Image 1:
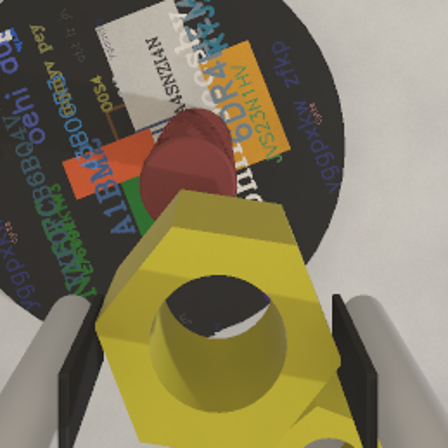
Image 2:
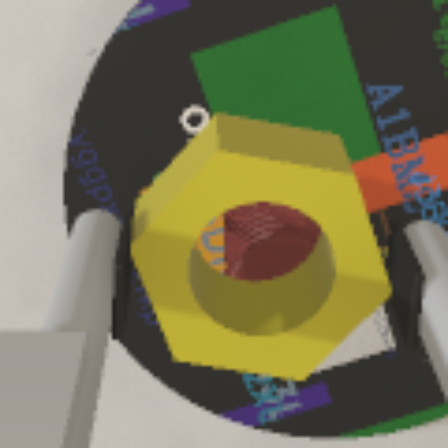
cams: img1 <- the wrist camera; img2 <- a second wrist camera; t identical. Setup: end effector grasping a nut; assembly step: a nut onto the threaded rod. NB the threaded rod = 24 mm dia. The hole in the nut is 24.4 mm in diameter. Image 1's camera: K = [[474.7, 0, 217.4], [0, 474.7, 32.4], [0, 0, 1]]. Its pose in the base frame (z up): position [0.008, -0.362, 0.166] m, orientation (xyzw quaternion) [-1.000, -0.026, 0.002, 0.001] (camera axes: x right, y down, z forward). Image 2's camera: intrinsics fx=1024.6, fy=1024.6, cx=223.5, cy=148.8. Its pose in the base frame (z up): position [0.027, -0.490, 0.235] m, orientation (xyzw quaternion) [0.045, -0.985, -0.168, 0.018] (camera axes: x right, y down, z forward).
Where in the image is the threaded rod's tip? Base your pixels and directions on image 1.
(187, 186)
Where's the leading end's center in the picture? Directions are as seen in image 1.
(218, 282)
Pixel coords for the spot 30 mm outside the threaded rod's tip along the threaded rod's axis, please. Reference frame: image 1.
(175, 241)
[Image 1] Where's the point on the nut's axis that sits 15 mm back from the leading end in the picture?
(218, 325)
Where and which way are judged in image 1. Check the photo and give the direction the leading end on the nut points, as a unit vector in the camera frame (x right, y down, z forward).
[0.00, 0.00, 1.00]
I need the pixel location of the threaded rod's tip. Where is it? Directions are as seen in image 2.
(286, 292)
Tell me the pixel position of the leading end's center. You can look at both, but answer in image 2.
(256, 221)
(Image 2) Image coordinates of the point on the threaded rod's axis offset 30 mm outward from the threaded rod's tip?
(299, 374)
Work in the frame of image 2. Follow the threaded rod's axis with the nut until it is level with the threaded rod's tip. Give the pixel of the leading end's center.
(254, 204)
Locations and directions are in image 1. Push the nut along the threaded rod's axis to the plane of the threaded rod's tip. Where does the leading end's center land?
(218, 264)
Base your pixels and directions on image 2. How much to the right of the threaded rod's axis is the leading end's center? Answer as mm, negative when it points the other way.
-4
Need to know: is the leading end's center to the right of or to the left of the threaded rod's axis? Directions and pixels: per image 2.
Left
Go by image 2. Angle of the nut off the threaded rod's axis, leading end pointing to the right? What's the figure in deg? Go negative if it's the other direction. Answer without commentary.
0
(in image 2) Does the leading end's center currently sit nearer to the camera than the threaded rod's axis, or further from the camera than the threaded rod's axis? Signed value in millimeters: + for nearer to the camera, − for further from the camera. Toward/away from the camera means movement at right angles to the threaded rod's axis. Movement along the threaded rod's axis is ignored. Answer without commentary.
+20
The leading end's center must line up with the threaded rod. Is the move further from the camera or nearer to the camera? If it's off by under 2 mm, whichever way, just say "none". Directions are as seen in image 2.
Further
